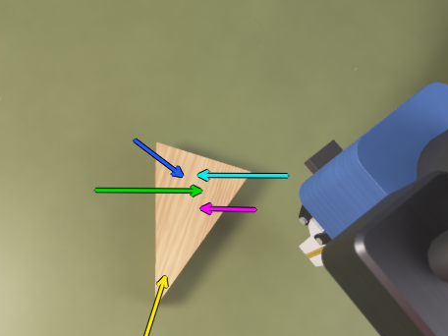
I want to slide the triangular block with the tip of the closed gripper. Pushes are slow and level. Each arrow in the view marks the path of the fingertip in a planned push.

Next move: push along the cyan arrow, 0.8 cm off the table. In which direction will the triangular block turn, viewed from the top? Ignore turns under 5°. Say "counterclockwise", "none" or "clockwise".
counterclockwise
